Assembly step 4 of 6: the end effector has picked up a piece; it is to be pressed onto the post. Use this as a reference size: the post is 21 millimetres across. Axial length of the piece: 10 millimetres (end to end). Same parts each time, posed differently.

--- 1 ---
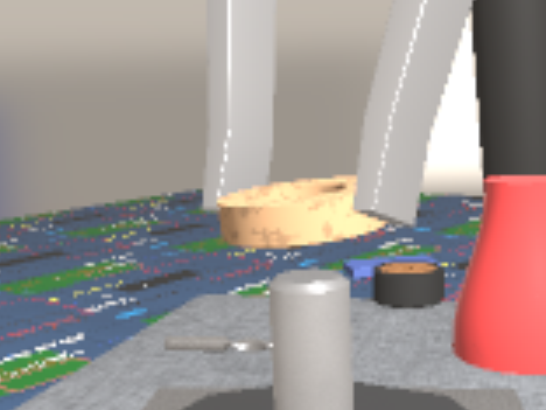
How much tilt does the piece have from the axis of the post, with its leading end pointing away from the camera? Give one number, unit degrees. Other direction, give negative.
1
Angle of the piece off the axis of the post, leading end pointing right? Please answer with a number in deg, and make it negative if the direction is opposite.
4
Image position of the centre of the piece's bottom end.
(305, 228)
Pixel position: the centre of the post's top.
(308, 275)
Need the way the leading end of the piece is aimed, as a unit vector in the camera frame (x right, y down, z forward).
[0.11, 0.98, 0.17]

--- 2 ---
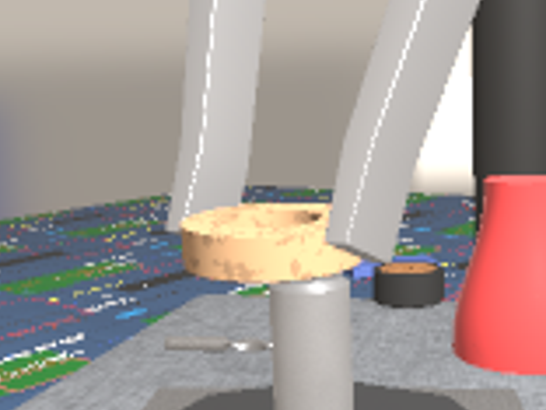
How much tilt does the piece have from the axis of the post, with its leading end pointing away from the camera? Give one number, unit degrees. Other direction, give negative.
2
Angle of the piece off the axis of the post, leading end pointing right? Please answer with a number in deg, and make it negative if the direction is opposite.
0
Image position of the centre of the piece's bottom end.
(273, 258)
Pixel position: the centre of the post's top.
(308, 275)
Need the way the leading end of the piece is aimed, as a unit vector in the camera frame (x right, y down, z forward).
[0.04, 0.98, 0.19]

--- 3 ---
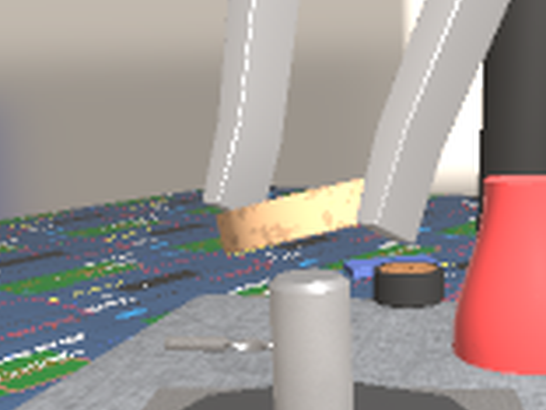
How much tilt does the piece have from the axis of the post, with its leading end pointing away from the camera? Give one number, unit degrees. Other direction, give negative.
-8
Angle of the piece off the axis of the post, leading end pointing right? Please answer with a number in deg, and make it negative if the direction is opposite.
11
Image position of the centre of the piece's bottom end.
(308, 234)
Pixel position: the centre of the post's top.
(308, 275)
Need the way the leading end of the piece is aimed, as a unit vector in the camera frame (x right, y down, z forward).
[0.23, 0.97, 0.00]

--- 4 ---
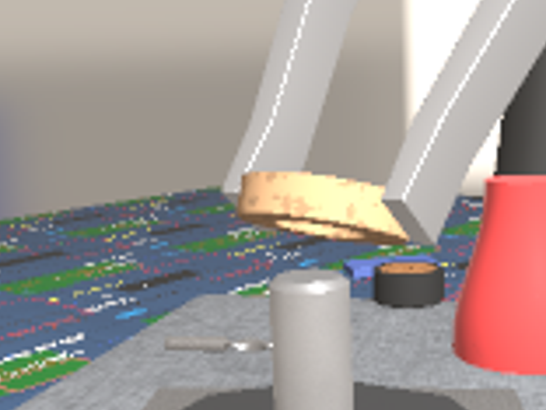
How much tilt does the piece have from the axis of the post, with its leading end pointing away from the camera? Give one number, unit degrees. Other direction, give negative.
-15
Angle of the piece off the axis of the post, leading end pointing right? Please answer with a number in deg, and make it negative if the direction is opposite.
-11
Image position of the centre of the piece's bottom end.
(321, 230)
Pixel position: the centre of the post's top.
(308, 275)
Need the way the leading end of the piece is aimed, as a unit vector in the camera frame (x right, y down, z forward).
[-0.16, 0.98, -0.11]

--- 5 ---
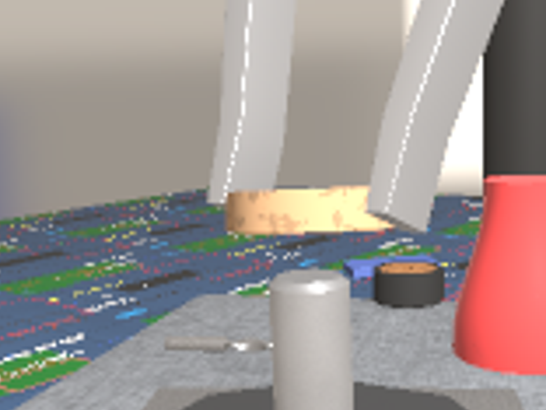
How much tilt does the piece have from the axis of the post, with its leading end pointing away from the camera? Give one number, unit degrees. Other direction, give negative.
-7
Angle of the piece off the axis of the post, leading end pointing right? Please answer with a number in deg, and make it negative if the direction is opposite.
-1
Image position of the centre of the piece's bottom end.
(312, 229)
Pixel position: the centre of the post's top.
(308, 275)
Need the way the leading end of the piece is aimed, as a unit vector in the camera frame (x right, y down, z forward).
[0.03, 1.00, 0.02]
